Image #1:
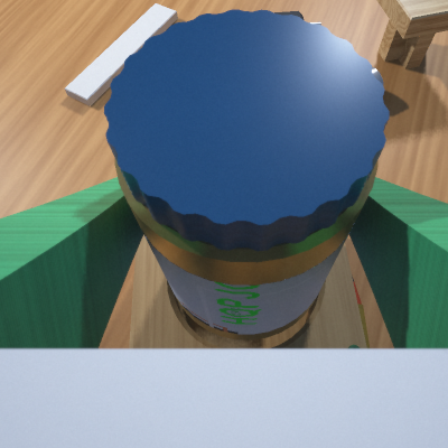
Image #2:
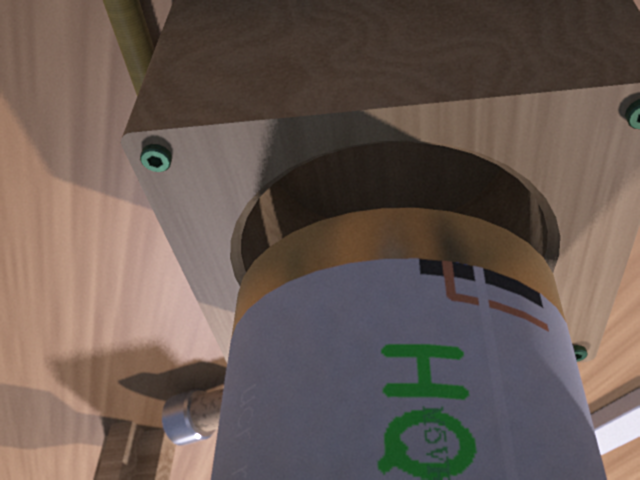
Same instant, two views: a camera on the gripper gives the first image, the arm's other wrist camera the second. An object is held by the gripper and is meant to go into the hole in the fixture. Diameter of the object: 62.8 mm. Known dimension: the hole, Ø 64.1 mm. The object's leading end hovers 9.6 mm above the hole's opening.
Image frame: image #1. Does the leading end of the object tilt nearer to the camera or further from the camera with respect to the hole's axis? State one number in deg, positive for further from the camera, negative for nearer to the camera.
-1
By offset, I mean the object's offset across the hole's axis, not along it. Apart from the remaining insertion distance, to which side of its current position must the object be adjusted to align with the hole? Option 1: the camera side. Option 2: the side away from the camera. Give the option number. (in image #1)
1
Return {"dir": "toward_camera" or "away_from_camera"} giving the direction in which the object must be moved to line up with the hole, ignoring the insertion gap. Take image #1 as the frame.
{"dir": "toward_camera"}
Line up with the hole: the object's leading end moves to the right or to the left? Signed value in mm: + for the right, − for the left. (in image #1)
0
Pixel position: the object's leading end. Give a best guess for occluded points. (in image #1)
[246, 260]
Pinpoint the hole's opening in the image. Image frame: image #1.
[246, 271]
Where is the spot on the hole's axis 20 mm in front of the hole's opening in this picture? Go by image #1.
[246, 255]
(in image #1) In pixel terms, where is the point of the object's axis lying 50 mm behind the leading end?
[246, 202]
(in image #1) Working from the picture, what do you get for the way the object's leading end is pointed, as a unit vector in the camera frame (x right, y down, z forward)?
[0.00, 0.53, 0.85]
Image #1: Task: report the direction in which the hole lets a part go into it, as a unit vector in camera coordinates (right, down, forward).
[0.00, 0.51, 0.86]
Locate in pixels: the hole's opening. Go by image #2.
[391, 266]
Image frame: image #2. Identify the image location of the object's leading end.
[393, 307]
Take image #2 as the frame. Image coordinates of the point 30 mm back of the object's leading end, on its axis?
[400, 452]
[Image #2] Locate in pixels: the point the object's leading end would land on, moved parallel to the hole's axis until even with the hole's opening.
[391, 270]
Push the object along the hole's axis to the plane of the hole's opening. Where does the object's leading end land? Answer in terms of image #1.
[246, 268]
